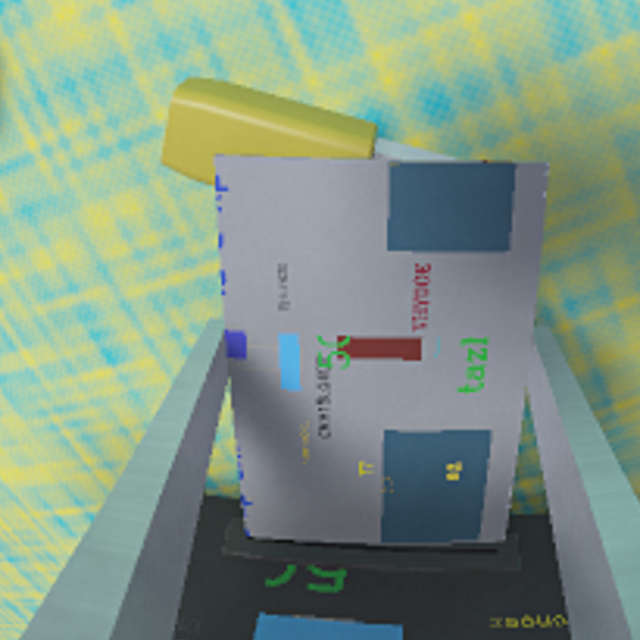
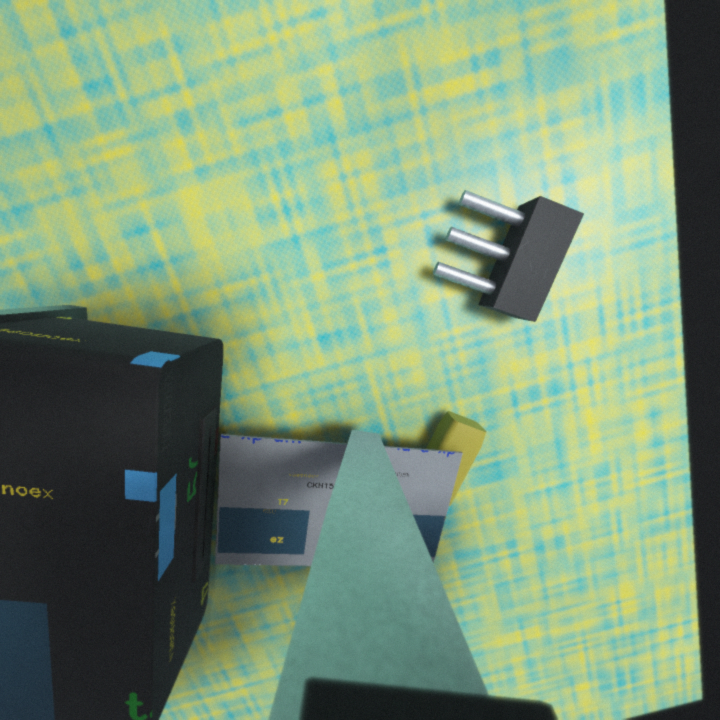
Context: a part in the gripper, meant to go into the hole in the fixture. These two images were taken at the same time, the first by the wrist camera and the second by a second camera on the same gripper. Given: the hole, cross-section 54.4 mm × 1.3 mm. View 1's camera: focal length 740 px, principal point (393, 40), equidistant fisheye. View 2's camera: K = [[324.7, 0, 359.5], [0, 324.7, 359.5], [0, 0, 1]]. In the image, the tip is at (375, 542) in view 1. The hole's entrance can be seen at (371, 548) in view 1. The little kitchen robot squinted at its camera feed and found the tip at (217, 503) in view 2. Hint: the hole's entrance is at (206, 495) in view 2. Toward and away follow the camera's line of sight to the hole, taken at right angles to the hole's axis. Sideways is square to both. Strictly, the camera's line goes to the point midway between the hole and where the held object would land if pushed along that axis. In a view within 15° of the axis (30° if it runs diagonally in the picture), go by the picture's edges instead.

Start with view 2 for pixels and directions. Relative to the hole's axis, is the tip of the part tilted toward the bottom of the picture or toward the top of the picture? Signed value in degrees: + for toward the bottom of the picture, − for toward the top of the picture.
3
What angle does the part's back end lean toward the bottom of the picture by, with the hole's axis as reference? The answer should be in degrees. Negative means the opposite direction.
-3
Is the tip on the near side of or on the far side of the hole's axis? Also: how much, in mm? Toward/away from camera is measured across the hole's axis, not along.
Near side, 1.1 mm
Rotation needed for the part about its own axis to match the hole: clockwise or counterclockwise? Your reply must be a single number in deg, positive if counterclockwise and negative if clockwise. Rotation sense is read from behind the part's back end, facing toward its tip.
-3
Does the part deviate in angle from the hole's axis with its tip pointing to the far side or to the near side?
Near side
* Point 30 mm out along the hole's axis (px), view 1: (373, 456)
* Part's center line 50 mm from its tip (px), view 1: (378, 352)
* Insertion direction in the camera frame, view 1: [-0.03, 0.97, 0.24]
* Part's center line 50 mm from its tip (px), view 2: (356, 508)
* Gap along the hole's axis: 4.8 mm
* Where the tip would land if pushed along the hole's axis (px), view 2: (203, 501)
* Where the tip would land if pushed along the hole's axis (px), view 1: (375, 555)
